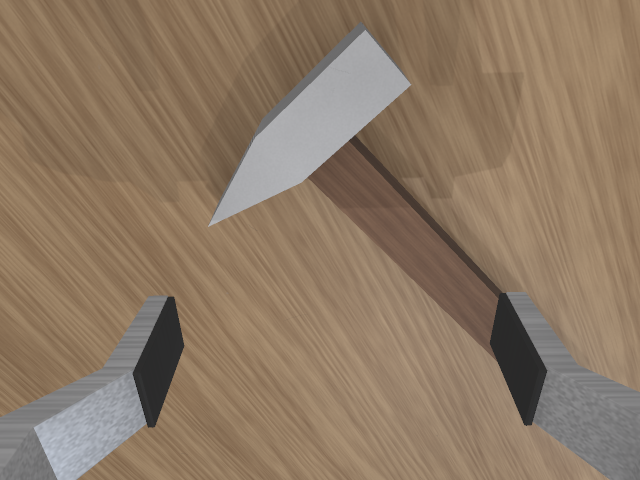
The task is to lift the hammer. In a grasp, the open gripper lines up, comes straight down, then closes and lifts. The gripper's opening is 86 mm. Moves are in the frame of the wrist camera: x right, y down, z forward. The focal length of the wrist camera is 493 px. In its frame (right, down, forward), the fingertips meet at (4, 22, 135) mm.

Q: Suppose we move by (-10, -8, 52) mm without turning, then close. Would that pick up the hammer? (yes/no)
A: no
